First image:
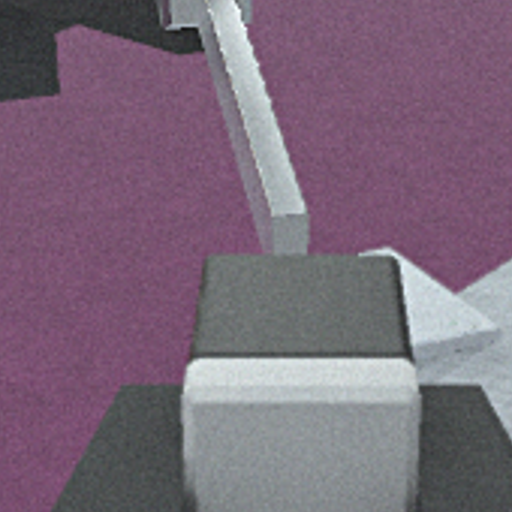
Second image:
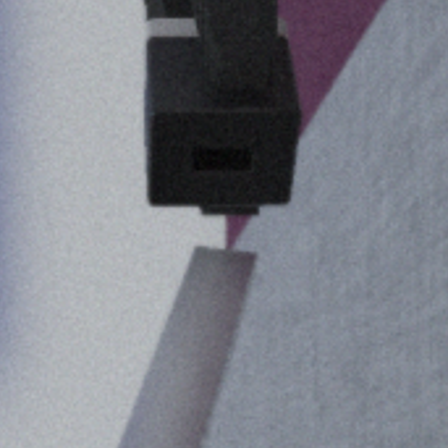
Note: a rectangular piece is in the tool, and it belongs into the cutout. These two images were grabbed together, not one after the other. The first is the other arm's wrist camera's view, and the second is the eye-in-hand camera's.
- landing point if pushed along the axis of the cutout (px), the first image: (288, 354)
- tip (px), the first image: (290, 249)
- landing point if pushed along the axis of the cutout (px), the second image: (214, 154)
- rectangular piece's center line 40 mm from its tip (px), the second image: (165, 438)
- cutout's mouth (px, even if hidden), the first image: (301, 367)

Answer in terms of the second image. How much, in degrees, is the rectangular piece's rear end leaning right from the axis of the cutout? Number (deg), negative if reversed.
-12

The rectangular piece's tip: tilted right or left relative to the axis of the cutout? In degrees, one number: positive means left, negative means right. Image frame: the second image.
-12

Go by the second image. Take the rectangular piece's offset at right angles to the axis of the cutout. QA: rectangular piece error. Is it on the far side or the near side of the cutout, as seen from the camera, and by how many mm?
Near side, 1.2 mm

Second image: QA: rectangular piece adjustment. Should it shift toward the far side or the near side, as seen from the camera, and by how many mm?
Far side, 1.2 mm
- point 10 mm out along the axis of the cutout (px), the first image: (301, 317)

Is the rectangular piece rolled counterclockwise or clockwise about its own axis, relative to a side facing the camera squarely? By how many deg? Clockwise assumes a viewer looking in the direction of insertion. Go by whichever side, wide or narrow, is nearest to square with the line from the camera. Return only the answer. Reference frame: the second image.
counterclockwise, 12°
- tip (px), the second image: (225, 261)
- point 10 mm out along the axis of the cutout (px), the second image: (227, 205)
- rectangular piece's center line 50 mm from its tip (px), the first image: (214, 10)

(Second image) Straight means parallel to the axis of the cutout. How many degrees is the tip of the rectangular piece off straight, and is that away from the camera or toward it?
13°, away from the camera

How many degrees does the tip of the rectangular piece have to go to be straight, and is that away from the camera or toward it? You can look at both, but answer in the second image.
13°, toward the camera
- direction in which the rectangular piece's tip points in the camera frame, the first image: [0.19, 0.65, -0.74]
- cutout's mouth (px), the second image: (222, 160)
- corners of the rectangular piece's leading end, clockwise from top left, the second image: (194, 245), (258, 253), (255, 277), (193, 269)

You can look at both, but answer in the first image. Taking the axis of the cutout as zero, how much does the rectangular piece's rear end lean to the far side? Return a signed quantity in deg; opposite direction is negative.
-14

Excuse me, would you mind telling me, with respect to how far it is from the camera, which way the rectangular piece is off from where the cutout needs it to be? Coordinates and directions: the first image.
Too near the camera

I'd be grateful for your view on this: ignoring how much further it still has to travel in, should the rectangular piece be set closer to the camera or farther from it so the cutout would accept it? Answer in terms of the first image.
farther
